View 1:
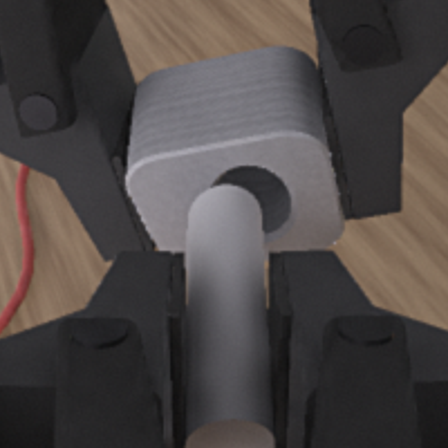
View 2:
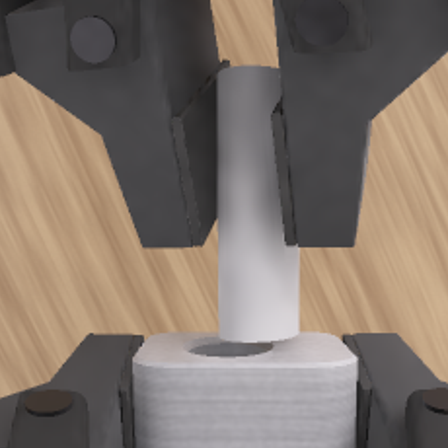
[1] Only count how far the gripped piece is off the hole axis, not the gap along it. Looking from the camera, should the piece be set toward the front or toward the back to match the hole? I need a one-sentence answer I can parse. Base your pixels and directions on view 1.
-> It should be set toward the front.

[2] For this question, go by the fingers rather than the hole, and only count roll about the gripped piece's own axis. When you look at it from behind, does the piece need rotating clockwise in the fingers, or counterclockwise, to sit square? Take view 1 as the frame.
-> counterclockwise

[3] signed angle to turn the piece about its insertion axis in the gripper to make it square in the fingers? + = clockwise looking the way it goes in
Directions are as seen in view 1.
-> -3°

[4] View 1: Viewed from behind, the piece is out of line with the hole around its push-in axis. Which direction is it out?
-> Clockwise

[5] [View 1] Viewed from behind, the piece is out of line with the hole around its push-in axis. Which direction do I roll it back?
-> Counterclockwise

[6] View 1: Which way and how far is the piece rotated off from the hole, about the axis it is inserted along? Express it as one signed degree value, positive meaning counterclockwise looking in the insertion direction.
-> -18°

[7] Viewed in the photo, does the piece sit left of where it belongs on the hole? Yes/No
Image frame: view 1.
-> Yes
